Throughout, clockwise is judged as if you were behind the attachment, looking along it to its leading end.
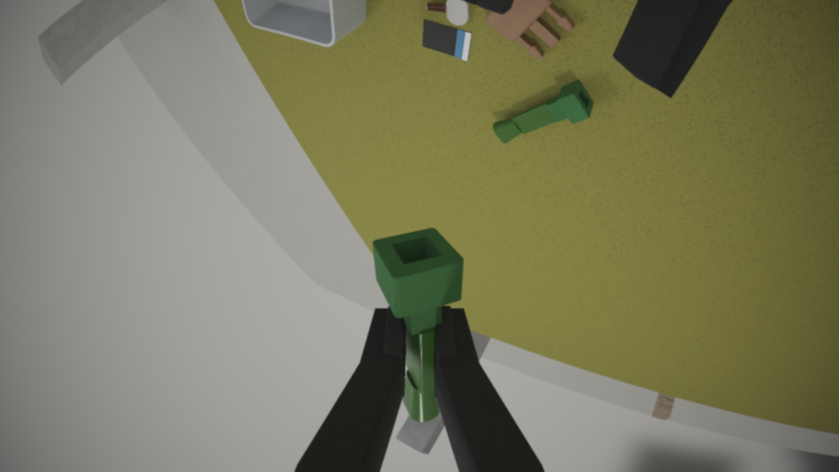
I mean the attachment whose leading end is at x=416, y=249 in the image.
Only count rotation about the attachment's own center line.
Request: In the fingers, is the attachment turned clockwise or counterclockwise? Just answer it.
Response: Clockwise
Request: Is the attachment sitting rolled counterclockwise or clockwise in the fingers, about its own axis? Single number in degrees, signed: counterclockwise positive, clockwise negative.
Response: -22
